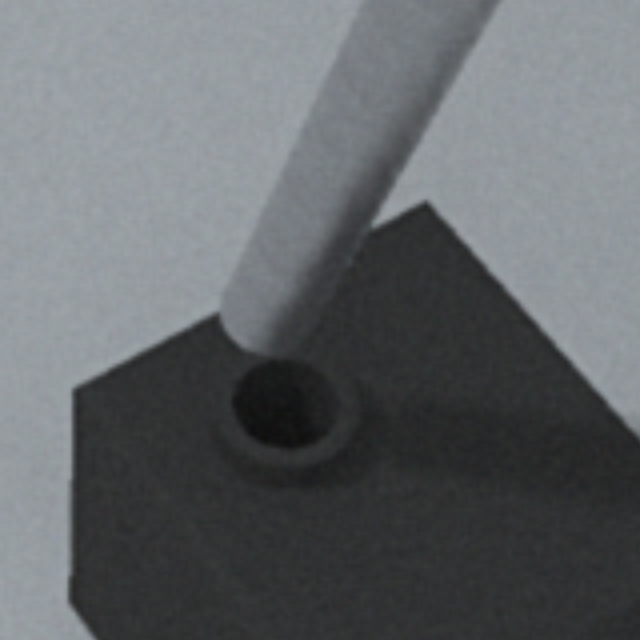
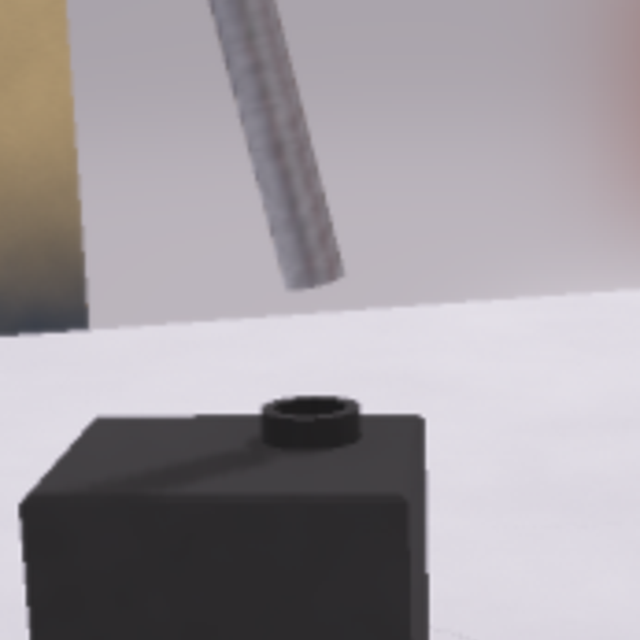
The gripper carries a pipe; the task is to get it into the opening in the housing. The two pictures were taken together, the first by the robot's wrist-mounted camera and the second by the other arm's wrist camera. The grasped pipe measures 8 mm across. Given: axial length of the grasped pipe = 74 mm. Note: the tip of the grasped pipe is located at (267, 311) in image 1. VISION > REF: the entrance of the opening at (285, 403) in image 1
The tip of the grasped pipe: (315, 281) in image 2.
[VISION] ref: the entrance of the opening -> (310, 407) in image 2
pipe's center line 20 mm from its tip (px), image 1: (324, 202)
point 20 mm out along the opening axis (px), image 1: (306, 273)
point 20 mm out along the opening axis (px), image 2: (304, 252)
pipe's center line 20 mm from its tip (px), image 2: (275, 127)
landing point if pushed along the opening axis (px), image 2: (319, 401)
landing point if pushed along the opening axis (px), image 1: (253, 412)
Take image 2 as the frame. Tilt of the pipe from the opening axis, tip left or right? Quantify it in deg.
13 deg right
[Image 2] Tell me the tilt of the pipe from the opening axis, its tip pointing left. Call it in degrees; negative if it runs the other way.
-13
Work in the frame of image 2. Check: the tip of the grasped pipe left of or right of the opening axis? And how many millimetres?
1.2 mm right
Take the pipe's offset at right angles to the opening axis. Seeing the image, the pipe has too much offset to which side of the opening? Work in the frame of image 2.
The right
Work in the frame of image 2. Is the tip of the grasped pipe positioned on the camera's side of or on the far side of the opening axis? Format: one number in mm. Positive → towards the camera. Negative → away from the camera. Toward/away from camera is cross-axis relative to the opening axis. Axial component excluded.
-2.8
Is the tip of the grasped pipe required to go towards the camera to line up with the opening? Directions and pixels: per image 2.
yes
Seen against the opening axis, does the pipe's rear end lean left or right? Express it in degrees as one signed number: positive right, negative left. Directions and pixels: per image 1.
9
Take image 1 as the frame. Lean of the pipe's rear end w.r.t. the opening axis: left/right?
right
